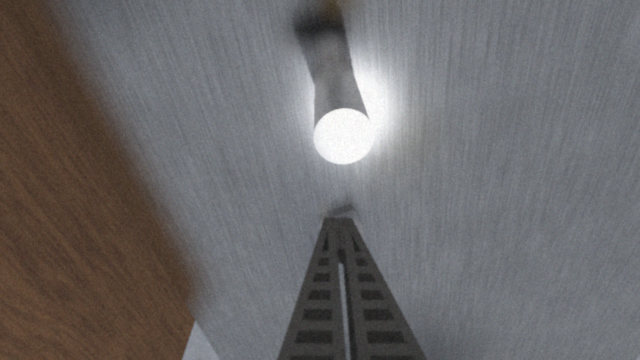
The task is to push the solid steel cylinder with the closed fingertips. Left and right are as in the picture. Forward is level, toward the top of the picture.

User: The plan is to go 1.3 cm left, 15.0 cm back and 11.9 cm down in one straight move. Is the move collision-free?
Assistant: Yes.
